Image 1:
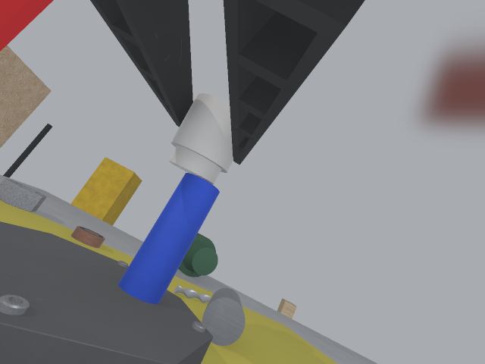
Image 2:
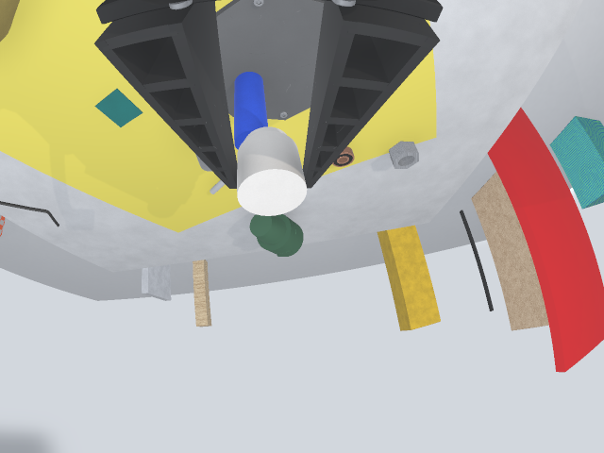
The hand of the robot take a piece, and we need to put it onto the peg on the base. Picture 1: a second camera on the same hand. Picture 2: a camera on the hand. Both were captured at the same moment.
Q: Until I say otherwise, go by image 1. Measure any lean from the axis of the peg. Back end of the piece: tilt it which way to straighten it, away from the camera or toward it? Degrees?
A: Away from the camera, 10°
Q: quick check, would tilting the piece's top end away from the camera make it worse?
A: no
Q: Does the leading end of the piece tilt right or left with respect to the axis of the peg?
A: right
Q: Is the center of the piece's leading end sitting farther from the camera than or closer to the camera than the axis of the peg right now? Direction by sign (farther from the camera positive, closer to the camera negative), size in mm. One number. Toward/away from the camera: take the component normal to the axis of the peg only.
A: 3
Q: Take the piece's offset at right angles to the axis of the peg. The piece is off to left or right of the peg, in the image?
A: Left
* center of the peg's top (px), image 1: (202, 183)
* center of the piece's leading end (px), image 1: (191, 173)
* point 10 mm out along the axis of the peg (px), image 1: (211, 168)
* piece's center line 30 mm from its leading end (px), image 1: (216, 126)
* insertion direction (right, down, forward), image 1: [-0.44, 0.85, -0.29]
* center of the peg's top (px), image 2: (252, 142)
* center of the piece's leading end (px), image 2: (266, 145)
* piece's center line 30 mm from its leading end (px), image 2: (270, 181)
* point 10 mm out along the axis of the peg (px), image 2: (253, 155)
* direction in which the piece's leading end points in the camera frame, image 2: [-0.16, -0.82, 0.55]
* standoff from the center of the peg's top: 3 mm
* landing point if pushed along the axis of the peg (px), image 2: (266, 142)
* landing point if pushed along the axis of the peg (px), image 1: (189, 177)
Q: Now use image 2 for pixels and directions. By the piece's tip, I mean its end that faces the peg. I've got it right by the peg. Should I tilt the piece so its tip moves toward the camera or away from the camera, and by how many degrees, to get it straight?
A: Tip toward the camera, 11°
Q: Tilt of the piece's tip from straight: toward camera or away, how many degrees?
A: Away, 11°
